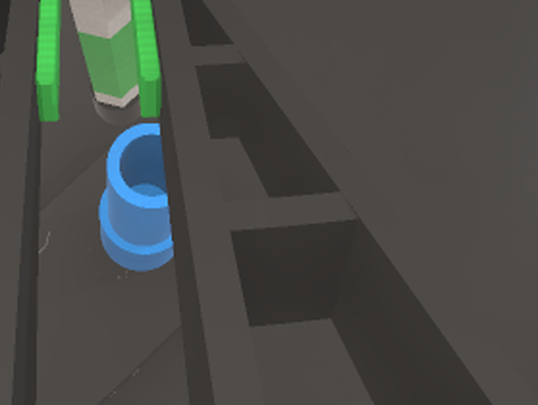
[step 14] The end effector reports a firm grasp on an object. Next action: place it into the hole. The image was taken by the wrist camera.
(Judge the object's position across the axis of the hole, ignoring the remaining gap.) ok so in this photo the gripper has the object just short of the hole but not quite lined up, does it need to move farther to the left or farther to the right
farther to the right

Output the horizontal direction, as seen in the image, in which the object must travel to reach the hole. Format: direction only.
right

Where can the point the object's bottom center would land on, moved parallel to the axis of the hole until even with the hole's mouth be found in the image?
(119, 154)

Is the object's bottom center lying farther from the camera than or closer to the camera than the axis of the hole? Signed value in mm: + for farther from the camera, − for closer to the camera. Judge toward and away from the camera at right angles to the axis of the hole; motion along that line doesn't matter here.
+1.6

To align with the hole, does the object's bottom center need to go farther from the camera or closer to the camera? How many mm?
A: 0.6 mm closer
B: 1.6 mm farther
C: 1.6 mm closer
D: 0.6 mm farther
C

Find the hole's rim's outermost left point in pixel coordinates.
(119, 162)

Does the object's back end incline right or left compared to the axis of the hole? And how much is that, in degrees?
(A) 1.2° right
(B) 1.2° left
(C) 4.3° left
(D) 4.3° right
C

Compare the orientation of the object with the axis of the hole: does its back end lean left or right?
Left

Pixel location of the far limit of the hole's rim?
(154, 134)

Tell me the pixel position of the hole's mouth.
(151, 165)

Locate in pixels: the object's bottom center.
(120, 102)

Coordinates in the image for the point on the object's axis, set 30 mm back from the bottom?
(105, 26)

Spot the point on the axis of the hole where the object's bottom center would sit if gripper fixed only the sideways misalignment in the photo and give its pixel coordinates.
(159, 114)

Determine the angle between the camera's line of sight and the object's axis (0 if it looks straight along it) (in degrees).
19.9°

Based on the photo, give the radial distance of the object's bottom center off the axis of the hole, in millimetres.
6.7 mm
